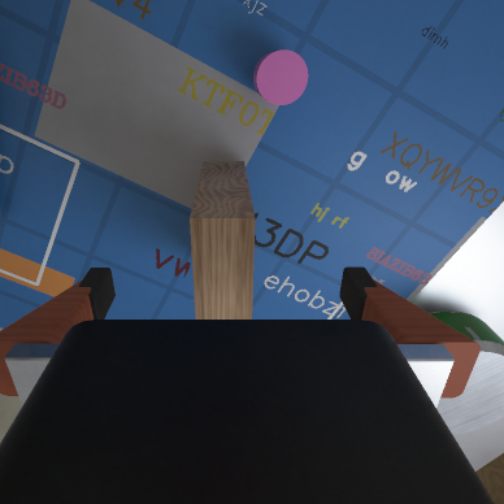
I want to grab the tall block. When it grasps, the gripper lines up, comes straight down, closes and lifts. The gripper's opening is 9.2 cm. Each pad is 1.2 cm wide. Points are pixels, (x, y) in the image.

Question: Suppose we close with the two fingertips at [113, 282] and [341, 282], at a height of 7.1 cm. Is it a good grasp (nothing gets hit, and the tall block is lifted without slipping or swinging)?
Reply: Yes
